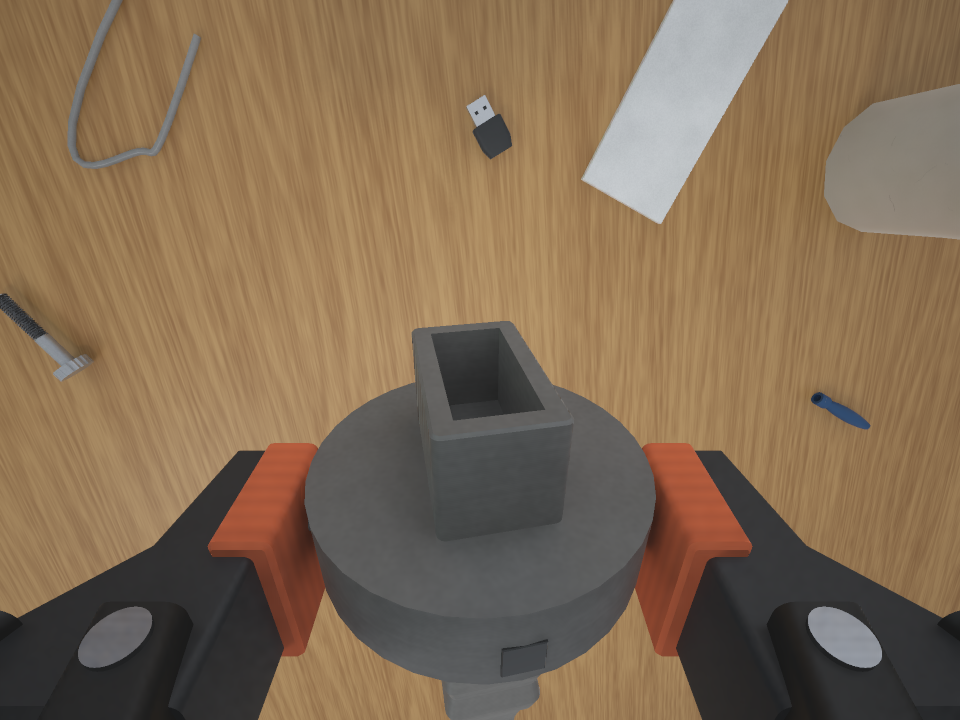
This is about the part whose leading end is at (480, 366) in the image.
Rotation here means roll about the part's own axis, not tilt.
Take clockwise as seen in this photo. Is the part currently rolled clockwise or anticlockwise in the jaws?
Anticlockwise
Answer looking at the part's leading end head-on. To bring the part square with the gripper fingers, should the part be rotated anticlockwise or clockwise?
Clockwise
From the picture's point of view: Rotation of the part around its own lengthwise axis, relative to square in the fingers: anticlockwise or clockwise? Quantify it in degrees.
11° anticlockwise
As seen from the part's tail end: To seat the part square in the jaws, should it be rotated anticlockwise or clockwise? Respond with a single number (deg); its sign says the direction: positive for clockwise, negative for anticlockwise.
-11
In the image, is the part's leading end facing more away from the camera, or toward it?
Toward
